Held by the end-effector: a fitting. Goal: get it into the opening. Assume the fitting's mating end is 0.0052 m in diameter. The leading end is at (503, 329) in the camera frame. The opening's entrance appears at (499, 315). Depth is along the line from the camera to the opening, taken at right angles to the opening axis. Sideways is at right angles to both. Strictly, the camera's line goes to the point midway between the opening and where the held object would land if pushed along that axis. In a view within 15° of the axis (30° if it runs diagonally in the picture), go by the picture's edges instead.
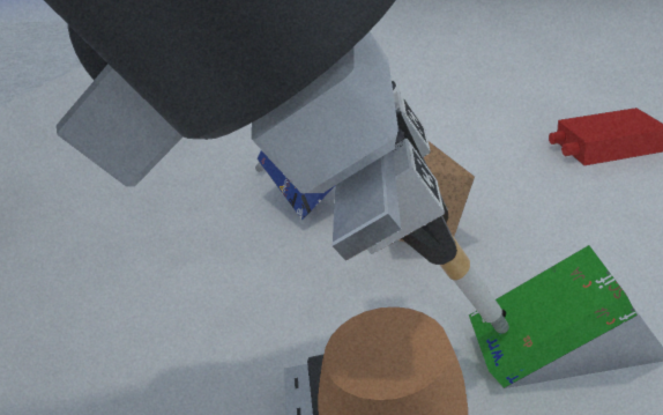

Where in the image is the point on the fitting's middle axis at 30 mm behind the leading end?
(462, 272)
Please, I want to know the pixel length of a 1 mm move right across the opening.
2.6
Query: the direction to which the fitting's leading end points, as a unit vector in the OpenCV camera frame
[0.54, 0.72, 0.43]
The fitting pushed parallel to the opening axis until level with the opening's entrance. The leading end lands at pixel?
(504, 330)
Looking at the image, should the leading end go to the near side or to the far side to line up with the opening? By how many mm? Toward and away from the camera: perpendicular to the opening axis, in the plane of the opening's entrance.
far side, 7.7 mm
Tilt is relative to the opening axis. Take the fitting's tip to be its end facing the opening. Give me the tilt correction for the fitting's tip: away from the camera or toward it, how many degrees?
Away from the camera, 8°
